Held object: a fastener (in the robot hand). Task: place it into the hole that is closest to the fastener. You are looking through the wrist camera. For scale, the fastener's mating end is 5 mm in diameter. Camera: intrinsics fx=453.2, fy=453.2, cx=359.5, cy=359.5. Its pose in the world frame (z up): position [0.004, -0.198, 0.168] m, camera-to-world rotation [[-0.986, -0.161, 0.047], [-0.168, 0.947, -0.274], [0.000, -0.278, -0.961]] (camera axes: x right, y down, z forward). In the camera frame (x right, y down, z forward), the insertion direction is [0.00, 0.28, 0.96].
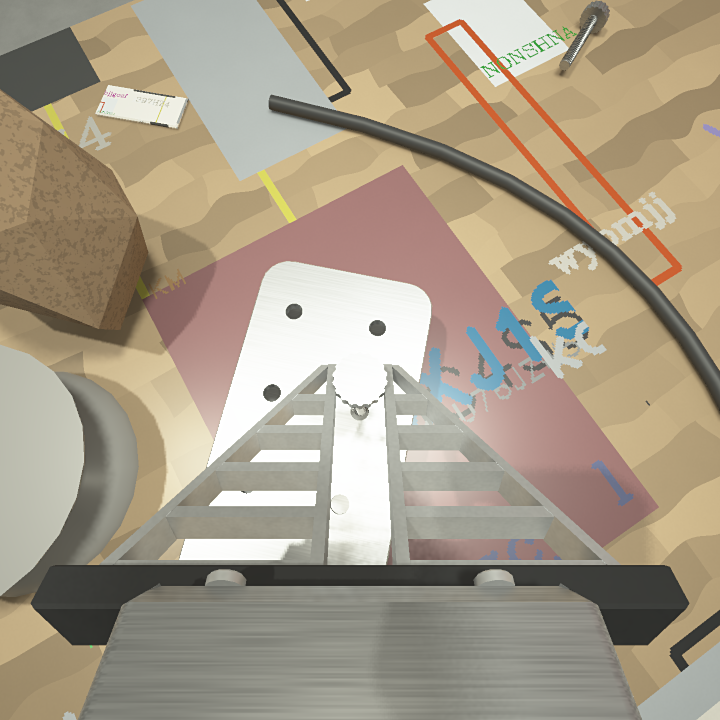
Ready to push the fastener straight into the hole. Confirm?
Yes. It's lined up and straight, so push it straight in.
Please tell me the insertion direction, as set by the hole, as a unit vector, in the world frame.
[0.00, 0.00, -1.00]
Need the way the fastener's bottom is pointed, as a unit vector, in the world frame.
[0.00, 0.00, -1.00]
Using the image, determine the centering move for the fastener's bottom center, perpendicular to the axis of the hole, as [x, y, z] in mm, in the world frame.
[0.0, 0.0, 0.0]
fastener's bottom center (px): x=359, y=407
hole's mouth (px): x=359, y=411
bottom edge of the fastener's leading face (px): x=359, y=415
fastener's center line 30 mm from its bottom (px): x=359, y=384
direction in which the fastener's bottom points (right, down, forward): [0.00, 0.28, 0.96]
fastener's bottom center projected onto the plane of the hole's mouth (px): x=359, y=411
